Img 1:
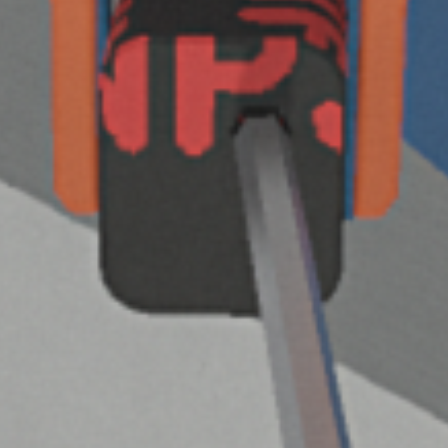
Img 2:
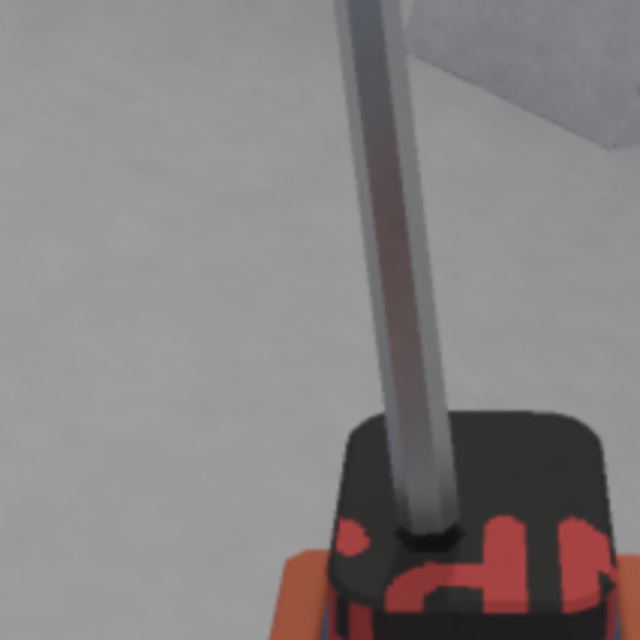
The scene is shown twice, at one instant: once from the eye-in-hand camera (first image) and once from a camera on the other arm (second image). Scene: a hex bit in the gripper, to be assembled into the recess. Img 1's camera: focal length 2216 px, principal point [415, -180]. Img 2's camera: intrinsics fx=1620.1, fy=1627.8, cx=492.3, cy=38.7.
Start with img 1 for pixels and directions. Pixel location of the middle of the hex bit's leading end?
[260, 136]
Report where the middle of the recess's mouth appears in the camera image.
[260, 131]
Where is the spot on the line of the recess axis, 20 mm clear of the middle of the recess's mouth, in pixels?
[251, 266]
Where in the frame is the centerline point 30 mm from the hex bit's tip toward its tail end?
[306, 391]
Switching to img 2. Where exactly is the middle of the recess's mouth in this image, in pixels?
[429, 533]
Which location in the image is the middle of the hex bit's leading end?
[429, 522]
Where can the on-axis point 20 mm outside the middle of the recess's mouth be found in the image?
[432, 241]
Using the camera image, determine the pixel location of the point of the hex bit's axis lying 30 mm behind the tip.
[373, 60]
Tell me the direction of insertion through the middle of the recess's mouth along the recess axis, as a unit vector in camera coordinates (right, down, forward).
[-0.02, 0.95, 0.30]
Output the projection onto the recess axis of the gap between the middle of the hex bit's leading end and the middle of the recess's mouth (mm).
0.7 mm
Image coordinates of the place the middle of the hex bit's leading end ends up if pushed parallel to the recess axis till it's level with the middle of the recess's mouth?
[429, 532]
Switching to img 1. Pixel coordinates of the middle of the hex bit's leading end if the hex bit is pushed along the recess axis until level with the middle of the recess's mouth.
[260, 131]
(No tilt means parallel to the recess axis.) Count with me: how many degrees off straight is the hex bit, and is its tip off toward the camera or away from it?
4 degrees, toward the camera.
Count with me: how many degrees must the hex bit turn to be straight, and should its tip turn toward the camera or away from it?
4 degrees, away from the camera.
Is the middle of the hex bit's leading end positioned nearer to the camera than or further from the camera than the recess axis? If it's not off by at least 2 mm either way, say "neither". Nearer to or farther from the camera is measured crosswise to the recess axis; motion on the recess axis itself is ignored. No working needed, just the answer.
neither
